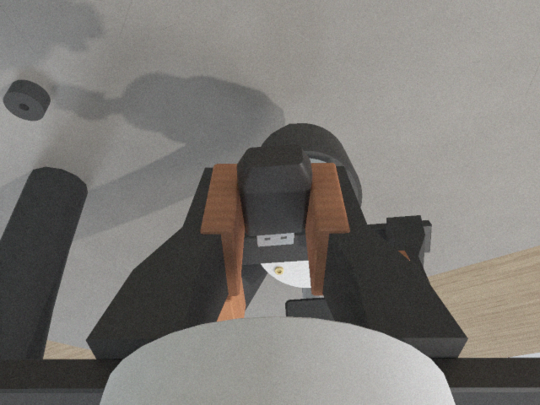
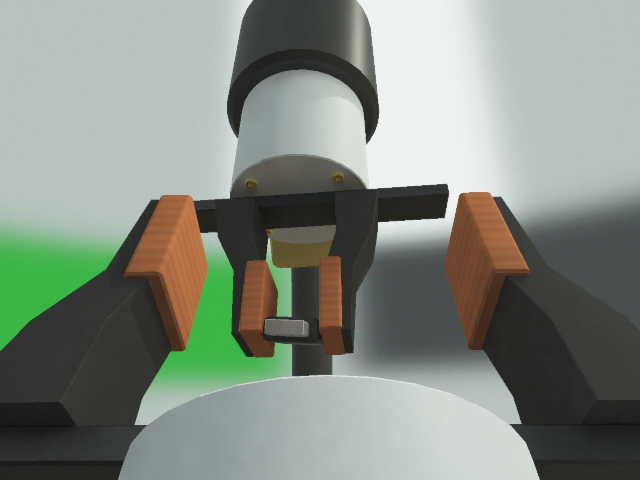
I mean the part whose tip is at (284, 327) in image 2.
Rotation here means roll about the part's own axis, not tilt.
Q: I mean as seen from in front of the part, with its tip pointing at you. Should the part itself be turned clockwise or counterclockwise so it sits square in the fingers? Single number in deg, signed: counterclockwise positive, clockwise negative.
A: 5

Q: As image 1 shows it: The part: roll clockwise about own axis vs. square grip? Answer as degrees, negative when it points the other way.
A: -5

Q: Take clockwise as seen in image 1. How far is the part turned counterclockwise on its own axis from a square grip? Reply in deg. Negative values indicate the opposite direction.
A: 5

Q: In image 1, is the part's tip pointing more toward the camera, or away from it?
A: Away

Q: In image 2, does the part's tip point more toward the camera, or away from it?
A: Toward

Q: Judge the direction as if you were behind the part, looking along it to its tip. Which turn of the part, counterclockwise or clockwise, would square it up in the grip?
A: Clockwise
